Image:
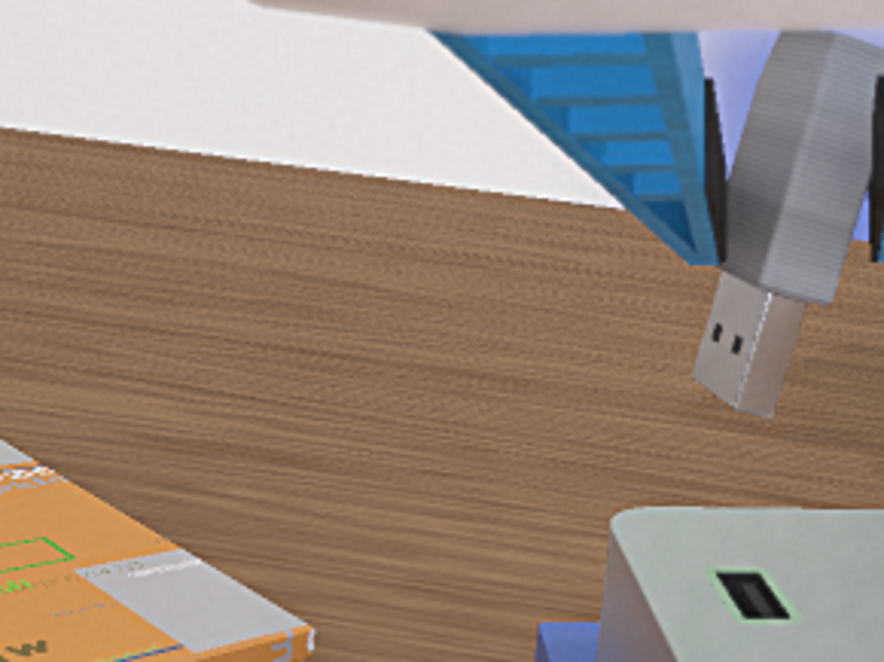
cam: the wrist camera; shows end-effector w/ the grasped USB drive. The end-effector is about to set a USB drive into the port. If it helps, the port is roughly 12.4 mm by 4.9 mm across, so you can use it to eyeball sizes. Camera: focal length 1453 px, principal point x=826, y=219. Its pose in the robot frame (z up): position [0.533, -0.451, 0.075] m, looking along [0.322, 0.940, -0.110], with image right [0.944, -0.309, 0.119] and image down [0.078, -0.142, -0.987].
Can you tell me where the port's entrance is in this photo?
x=751, y=594

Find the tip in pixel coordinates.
x=730, y=397

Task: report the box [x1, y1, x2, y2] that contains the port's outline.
[713, 572, 792, 619]

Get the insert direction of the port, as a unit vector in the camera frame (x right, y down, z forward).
[-0.12, 0.99, 0.11]

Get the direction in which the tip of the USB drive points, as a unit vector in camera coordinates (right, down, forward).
[-0.29, 0.96, 0.03]

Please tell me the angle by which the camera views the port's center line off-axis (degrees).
69

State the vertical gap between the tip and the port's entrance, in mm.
19.2

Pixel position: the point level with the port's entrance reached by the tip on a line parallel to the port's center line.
x=709, y=581

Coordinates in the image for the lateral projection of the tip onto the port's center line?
x=773, y=408

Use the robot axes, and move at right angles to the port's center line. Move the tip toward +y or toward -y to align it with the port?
-y

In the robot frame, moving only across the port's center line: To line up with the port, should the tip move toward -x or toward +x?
+x

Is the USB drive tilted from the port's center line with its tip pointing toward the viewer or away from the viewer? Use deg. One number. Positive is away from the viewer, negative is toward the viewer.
-4

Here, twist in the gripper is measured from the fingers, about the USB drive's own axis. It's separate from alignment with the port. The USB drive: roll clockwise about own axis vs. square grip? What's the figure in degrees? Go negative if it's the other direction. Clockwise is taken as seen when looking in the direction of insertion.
-26

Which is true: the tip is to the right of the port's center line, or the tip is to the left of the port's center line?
left

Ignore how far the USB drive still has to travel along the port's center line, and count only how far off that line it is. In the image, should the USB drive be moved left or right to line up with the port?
Right

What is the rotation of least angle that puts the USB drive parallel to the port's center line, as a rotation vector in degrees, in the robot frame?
[1, -11, 0]

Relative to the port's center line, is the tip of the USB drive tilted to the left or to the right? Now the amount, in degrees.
10° left

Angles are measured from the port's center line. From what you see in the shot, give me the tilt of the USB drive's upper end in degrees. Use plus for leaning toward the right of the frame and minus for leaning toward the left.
10°

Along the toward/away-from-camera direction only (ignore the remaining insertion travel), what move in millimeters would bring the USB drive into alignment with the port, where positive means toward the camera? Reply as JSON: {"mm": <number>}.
{"mm": 2.4}

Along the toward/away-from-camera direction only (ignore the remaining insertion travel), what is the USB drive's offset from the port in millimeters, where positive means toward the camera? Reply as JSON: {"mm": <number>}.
{"mm": -2.4}

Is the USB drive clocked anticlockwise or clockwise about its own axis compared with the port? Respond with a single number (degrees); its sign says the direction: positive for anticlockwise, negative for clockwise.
8

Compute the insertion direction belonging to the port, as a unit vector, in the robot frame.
[0.00, 0.00, -1.00]

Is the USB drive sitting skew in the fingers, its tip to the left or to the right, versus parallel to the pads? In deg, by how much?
18° left
